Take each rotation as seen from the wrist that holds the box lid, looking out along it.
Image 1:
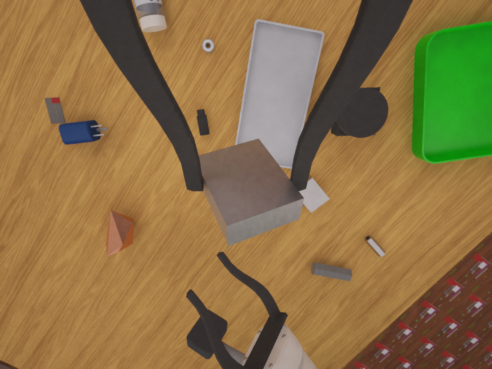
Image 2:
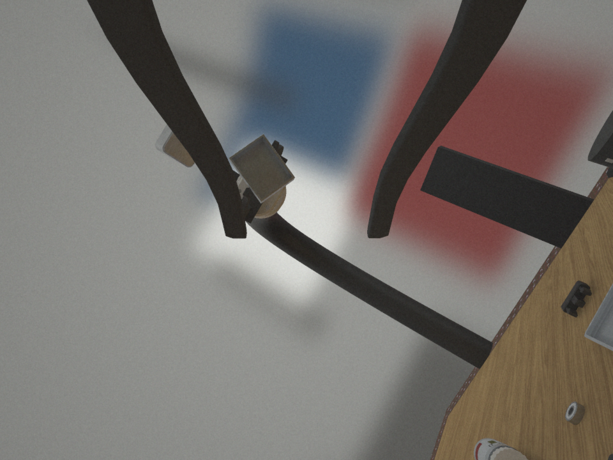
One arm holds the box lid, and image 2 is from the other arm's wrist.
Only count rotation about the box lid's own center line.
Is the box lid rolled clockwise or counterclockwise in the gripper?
counterclockwise

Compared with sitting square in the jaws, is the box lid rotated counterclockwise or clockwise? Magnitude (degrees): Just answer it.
counterclockwise, 23.7 degrees
